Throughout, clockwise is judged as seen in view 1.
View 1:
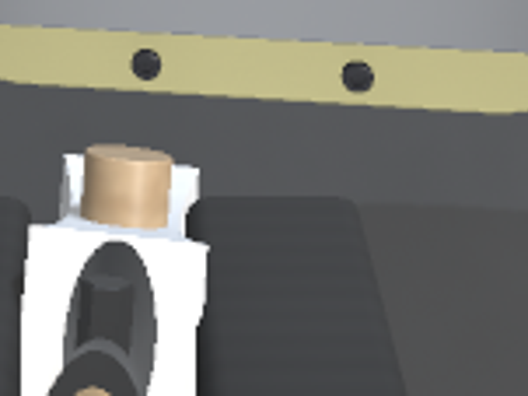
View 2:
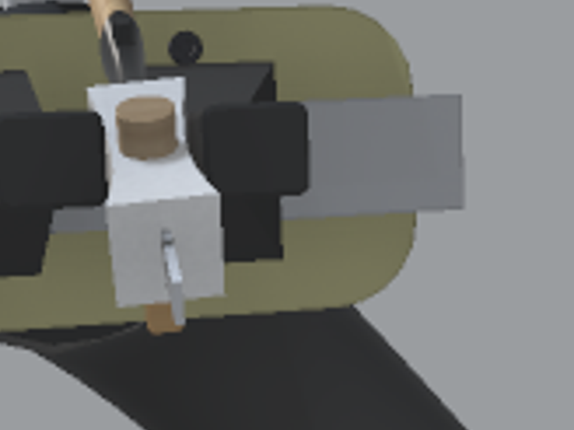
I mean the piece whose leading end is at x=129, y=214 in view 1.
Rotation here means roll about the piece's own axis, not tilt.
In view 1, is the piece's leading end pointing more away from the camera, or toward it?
Away
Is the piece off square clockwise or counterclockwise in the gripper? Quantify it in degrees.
5° clockwise
